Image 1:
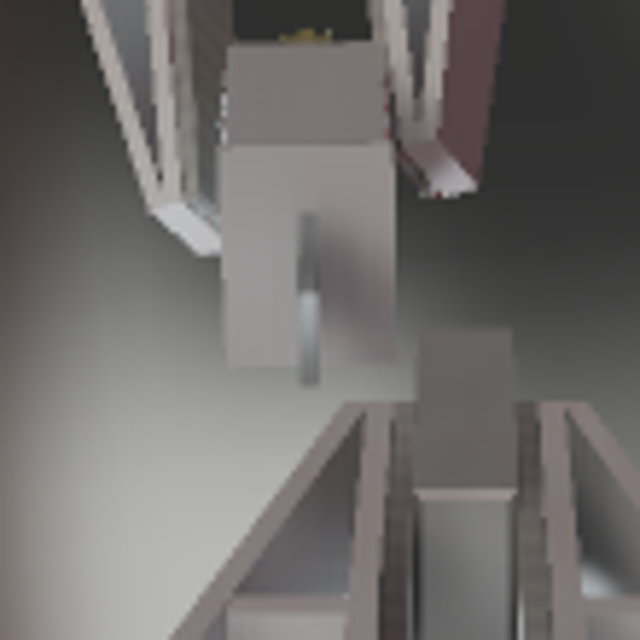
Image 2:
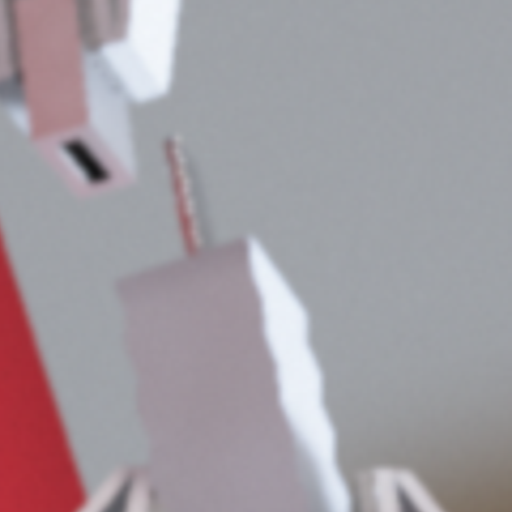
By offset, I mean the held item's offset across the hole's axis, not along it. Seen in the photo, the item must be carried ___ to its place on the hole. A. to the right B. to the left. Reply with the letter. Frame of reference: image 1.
A

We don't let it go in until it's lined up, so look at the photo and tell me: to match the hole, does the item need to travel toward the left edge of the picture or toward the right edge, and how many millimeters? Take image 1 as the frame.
Toward the right edge, 11.1 mm

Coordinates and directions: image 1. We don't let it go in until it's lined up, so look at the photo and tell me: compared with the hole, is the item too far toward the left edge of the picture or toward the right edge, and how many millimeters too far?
Toward the left edge, 11.1 mm

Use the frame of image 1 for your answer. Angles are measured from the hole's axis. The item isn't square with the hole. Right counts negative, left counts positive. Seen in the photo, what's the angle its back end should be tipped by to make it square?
-3°

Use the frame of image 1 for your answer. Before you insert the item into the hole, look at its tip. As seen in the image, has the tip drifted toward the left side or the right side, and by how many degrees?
The right side, 3 degrees

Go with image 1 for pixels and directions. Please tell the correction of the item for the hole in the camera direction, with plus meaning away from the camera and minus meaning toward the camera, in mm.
+2.4 mm

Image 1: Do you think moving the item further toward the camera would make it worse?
Yes

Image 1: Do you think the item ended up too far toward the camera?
Yes
